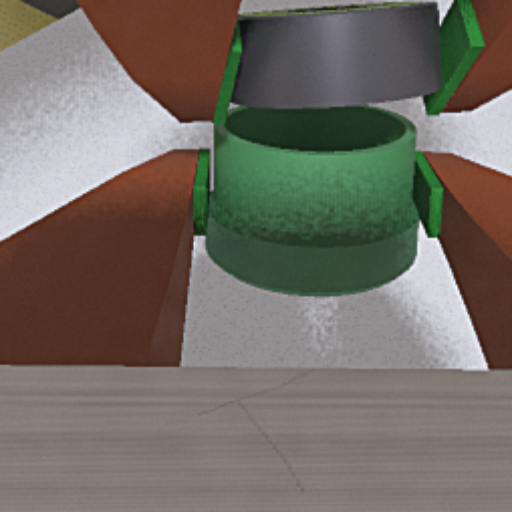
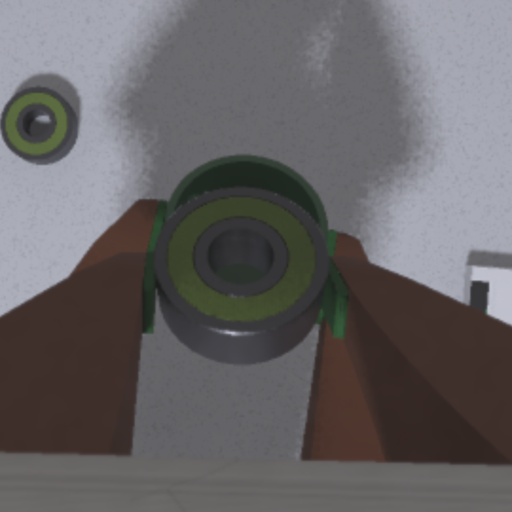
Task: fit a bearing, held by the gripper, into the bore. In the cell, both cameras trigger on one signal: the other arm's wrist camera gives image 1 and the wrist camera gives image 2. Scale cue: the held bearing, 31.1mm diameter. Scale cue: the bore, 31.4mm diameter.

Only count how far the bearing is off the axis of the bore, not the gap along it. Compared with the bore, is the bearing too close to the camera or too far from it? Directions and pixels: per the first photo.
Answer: Too close
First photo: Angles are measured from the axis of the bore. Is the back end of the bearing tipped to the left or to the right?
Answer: left
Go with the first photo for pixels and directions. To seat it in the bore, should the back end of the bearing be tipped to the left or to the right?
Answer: right
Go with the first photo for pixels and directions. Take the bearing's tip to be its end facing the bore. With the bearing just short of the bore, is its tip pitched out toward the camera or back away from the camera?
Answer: Out toward the camera
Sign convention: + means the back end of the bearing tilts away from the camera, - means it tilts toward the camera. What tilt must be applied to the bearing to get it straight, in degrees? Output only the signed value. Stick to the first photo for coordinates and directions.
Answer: -6
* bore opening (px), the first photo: (314, 123)
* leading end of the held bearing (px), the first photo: (333, 91)
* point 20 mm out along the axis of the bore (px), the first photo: (318, 8)
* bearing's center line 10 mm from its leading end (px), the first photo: (329, 23)
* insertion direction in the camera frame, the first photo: [-0.01, 0.96, 0.28]
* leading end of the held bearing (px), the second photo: (239, 289)
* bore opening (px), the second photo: (246, 224)
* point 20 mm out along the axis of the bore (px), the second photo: (255, 176)
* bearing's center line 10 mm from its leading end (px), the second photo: (240, 261)
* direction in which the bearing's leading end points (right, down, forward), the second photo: [0.07, 0.55, 0.83]
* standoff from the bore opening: 11 mm
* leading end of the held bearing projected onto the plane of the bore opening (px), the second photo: (235, 309)
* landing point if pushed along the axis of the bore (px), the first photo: (330, 159)
